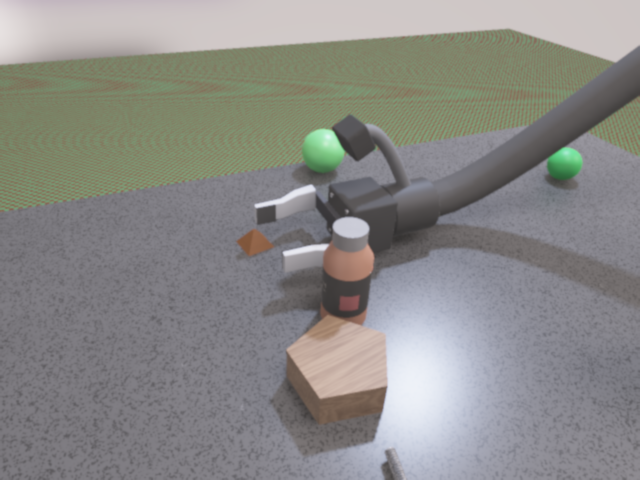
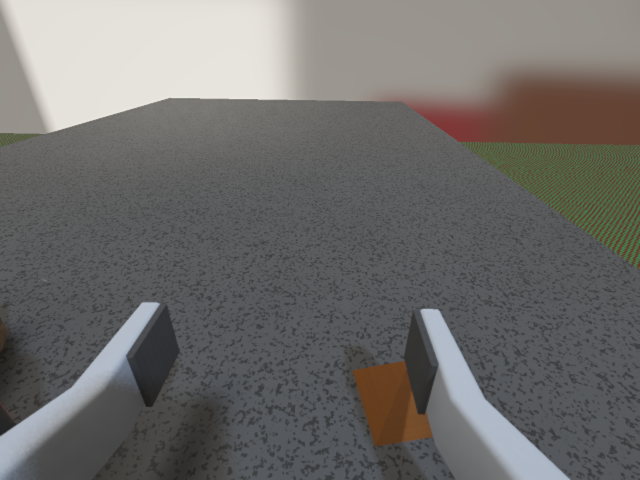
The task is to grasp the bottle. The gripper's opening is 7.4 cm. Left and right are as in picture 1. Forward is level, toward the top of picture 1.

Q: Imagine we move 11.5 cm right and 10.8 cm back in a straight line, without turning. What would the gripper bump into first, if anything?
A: The bottle
